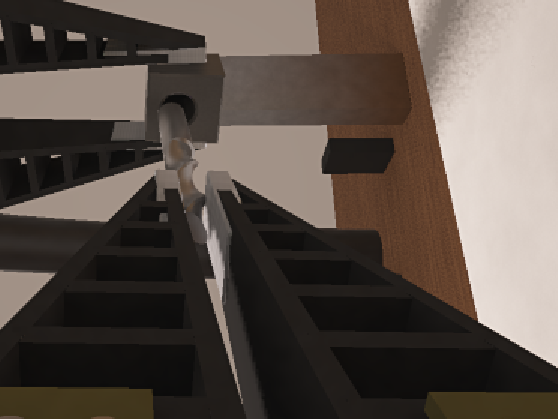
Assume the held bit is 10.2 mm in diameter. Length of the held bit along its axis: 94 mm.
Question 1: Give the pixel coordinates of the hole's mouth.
[178, 110]
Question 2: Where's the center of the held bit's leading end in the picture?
[171, 114]
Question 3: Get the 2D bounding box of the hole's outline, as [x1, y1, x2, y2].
[161, 94, 195, 126]
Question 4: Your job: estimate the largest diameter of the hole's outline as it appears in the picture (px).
34 px
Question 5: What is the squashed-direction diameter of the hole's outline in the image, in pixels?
31 px
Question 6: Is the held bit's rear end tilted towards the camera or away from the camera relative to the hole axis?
Towards
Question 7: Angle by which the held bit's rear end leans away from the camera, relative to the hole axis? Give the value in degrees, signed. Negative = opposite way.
-8
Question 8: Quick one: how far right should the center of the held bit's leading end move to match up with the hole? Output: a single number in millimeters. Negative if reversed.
2.9
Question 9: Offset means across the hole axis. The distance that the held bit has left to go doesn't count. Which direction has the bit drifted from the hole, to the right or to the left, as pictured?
It has drifted to the left.
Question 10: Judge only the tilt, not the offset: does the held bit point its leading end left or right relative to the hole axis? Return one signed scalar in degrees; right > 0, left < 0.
-2
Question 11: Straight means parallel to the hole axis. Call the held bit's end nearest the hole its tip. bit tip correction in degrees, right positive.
2
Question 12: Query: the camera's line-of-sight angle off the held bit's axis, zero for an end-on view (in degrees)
17°
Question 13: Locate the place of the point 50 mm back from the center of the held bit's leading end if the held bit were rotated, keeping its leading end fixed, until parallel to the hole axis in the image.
[178, 183]
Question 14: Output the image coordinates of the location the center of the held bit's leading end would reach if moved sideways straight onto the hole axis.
[178, 113]
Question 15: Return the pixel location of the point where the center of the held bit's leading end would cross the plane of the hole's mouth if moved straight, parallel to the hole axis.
[170, 111]
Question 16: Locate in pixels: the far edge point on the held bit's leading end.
[172, 124]
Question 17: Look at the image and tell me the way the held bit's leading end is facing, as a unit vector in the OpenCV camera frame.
[-0.04, -0.41, 0.91]
